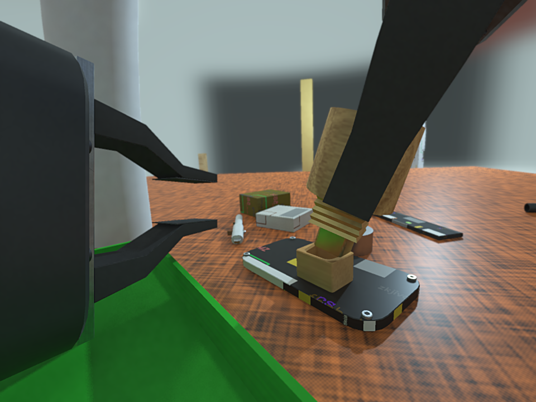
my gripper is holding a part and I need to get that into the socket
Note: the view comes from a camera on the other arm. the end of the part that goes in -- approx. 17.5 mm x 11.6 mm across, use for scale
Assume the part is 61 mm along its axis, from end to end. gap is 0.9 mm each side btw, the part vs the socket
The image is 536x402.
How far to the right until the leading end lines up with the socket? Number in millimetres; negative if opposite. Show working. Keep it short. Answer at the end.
Leading end at [330, 247], socket at [324, 250]
Gap along the axis ≈ 4.9 mm
Pushed straight in, it lands at [330, 257]
Its miss has a component of 6.2 px to the right
Scale that way ≈ 2.04 px/mm
Offset = 6.2 / 2.04 = 3.0 mm
Answer: -3.0
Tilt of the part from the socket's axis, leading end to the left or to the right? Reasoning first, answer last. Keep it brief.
Leading end at [330, 247]
10 mm back along its center line: [336, 229]
If it were straight, that would be at [330, 228]
The difference has a component of 6.3 px to the right
At about 2.18 px/mm, that's 6.3 / 2.18 = 2.9 mm
Its rear end leans asin(2.9 / 10) = 17° that way, so its leading end points to the left
Answer: left
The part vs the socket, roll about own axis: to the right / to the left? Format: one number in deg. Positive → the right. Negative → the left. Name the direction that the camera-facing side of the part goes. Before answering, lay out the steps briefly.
Across its leading end, its midline runs from [315, 240] to [346, 255]
Matched to the socket, that would run from [317, 239] to [344, 256]
So it's rolled about 19° to the right
Answer: 19
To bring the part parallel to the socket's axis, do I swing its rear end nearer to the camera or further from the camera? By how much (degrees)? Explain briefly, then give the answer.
Leading end at [330, 247]
10 mm back along its center line: [336, 229]
If it were straight, that would be at [330, 228]
The difference has a component of 0.5 px nearer to the camera
At about 0.65 px/mm, that's 0.5 / 0.65 = 0.8 mm
Its rear end leans asin(0.8 / 10) = 5° that way, so its leading end points further from the camera
Answer: 5° further
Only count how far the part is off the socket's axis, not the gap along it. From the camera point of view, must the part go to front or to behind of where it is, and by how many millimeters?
To behind, 7.6 mm
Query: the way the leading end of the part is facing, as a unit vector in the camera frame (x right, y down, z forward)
[-0.22, 0.92, 0.32]
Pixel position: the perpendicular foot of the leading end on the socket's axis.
[324, 242]
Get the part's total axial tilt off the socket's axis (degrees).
17
